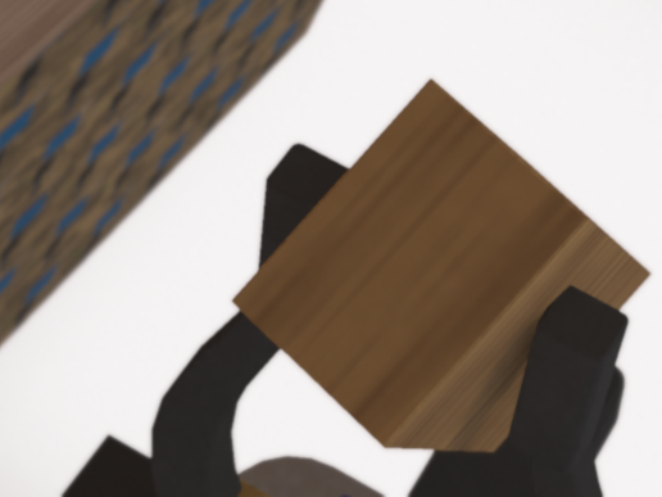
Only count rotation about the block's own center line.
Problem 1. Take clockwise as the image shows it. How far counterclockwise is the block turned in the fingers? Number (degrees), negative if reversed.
-14
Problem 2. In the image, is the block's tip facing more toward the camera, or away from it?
toward
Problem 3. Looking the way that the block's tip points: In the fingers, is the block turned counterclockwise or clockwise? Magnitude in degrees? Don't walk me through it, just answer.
counterclockwise, 14 degrees
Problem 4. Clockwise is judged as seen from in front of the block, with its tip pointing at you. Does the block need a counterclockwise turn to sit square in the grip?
yes
